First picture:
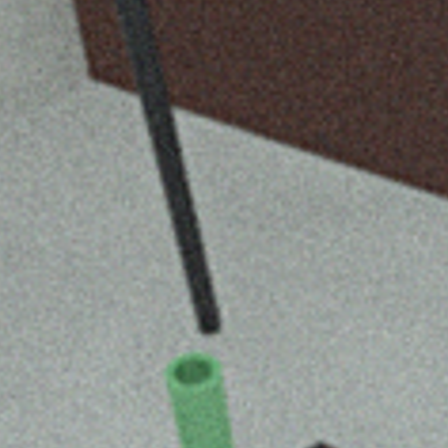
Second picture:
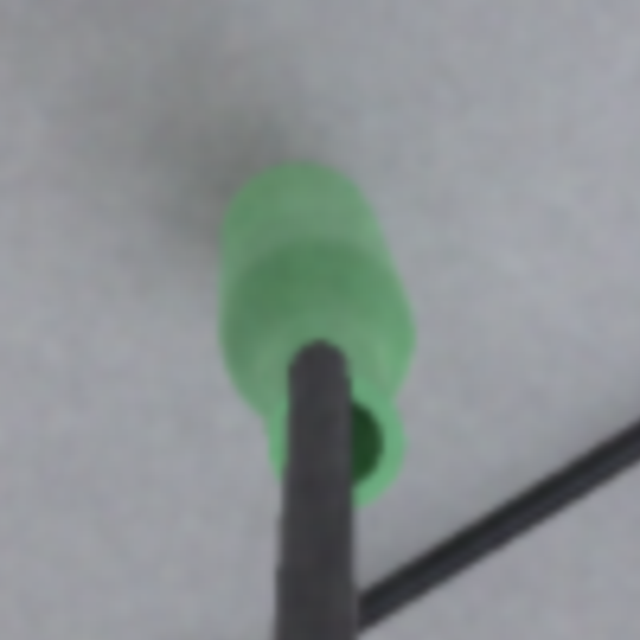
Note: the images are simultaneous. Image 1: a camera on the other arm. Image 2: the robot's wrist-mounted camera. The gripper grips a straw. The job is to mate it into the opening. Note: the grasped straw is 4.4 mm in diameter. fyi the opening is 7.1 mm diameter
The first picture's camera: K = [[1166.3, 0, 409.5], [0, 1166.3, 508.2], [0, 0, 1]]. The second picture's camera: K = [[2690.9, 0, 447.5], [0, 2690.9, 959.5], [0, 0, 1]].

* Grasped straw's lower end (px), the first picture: (210, 327)
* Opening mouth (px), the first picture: (193, 371)
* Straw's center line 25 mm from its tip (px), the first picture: (182, 213)
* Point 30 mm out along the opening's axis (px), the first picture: (166, 236)
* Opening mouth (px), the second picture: (336, 443)
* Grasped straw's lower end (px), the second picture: (319, 370)
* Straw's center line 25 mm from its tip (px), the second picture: (318, 455)
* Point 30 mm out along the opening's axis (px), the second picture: (353, 537)
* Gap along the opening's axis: 5.3 mm
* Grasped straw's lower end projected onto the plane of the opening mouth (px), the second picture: (317, 357)
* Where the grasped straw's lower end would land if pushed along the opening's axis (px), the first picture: (214, 349)

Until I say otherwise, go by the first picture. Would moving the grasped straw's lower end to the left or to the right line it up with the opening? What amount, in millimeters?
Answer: 4.5 mm left

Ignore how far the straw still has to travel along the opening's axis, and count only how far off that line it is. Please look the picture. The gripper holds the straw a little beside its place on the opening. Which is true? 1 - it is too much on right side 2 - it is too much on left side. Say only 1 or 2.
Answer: 1

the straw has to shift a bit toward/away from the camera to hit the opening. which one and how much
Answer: toward, 4.8 mm

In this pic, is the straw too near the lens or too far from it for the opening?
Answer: Too far

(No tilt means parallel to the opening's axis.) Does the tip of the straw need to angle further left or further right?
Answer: Further left

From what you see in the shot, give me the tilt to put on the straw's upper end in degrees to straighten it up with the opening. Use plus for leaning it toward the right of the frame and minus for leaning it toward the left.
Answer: 3.1°

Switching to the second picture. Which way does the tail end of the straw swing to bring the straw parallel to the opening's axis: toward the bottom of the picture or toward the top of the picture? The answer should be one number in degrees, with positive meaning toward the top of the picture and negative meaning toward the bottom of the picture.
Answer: 2.4

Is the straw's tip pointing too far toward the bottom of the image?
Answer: No

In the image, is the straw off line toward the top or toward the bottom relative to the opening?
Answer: Toward the top

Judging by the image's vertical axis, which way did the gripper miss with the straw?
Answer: Up
